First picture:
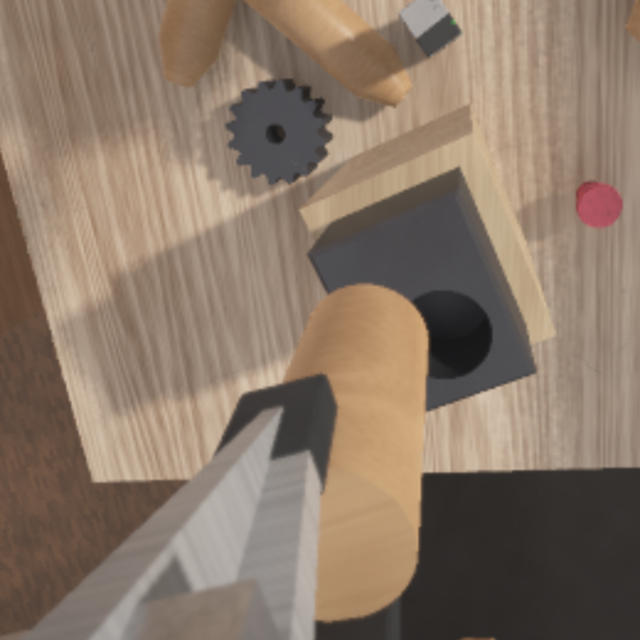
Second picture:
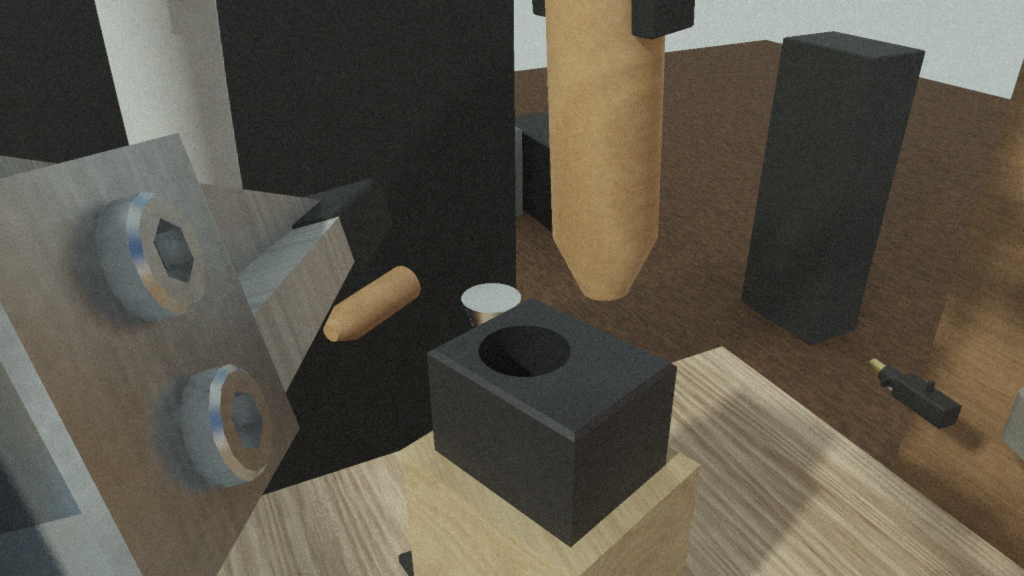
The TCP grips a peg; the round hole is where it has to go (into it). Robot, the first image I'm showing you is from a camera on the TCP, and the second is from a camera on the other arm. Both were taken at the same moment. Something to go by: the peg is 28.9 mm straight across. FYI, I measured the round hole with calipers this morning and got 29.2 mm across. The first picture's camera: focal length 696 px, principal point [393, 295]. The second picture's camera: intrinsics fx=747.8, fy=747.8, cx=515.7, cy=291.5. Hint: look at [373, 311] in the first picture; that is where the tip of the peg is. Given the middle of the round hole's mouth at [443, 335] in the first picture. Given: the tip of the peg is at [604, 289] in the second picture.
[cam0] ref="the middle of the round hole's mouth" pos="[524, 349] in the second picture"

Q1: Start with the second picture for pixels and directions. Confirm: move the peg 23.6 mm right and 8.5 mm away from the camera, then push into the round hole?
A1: No. That move goes the wrong way. Swing the peg's back end 3° right and 2° toward the camera, pivoting on its tip. Shift the peg 23.6 mm left and 8.5 mm away from the camera. Then push it straight in.
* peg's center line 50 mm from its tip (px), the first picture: [349, 417]
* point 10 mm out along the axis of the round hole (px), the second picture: [524, 322]
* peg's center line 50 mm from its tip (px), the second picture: [605, 115]
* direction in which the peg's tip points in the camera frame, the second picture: [0.05, 0.89, 0.46]
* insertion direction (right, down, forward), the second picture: [0.01, 0.87, 0.49]
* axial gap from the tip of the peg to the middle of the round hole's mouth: 27.2 mm
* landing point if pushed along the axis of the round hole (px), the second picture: [600, 367]
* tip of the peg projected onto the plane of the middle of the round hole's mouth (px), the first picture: [384, 278]

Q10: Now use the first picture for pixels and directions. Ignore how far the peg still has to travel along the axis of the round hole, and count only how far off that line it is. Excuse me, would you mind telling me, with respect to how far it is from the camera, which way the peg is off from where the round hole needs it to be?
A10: Too near the camera

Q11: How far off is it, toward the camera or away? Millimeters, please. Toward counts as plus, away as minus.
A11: +14.6 mm

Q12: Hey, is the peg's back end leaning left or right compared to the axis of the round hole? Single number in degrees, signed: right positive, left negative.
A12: 2

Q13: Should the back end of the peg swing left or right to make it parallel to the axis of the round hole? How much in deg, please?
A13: left, 2°
